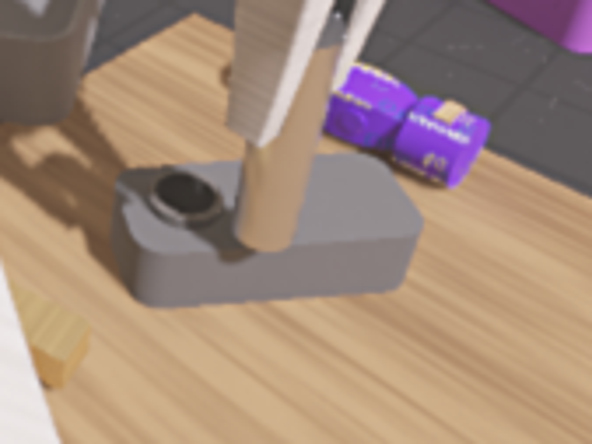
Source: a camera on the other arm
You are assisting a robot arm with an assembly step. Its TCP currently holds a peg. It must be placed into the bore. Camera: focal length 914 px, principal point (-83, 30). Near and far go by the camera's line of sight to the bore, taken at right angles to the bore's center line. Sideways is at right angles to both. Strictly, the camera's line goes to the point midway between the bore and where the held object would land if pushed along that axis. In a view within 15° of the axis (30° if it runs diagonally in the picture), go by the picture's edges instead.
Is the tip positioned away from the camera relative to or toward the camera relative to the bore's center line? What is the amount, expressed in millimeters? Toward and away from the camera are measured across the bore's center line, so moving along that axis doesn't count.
12 mm toward

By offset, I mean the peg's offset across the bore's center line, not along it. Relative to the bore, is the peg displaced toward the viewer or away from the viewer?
Toward the viewer

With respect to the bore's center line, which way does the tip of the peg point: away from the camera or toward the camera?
away

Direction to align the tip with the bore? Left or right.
left

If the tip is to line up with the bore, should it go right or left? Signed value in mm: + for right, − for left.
-20

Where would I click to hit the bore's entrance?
(185, 193)

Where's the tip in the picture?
(263, 226)

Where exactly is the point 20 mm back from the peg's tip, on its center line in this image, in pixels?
(275, 171)

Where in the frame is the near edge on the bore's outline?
(180, 213)

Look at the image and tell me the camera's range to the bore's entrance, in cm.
25.7 cm

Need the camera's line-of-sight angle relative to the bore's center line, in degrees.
48

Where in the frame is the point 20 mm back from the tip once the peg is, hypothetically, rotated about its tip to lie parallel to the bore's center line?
(277, 164)

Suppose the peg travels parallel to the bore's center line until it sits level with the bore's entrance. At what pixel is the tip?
(259, 244)
